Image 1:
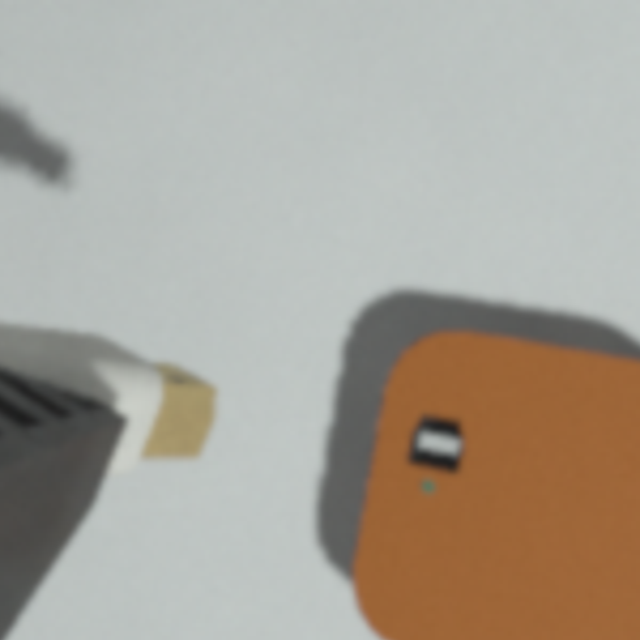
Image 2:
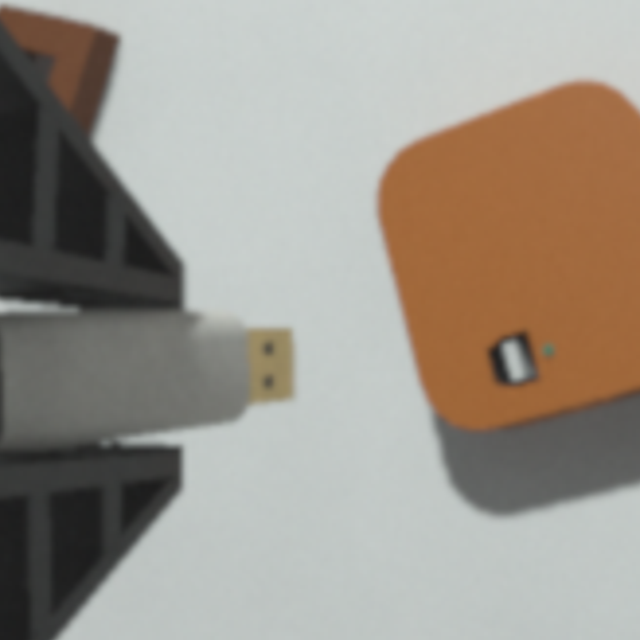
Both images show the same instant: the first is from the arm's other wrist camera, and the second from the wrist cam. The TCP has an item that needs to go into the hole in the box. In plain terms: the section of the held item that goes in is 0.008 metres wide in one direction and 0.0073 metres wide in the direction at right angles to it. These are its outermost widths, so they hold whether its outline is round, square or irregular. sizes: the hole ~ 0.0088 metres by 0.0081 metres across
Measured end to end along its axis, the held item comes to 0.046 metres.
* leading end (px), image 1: x=184, y=408
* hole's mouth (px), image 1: x=436, y=443
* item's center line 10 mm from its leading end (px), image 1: x=122, y=405
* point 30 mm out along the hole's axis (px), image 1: x=356, y=443
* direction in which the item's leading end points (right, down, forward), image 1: [0.54, 0.00, 0.84]
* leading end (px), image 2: x=266, y=363
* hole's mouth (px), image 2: x=512, y=360
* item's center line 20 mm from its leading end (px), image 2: x=159, y=370
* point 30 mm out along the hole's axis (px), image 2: x=442, y=357
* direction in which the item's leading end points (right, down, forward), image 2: [0.46, -0.07, 0.89]
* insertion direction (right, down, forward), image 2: [0.47, -0.03, 0.88]
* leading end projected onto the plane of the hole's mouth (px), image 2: x=494, y=368
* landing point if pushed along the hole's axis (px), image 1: x=438, y=421
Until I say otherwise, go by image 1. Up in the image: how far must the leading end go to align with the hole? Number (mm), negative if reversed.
-3.4
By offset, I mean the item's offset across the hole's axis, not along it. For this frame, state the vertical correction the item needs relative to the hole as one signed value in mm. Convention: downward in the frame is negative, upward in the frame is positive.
-3.4 mm
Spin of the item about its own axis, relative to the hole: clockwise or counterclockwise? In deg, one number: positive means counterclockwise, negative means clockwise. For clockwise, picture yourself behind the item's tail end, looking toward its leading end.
-16
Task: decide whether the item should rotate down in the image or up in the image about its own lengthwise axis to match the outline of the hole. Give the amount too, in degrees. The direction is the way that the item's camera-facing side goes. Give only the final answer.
16° up
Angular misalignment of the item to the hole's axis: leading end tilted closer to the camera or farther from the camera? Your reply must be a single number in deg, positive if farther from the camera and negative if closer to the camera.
-3
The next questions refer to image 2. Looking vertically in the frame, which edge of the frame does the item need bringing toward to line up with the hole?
The top edge
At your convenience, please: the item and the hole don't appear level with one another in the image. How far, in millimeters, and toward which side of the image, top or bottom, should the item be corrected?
Toward the top, 1.4 mm
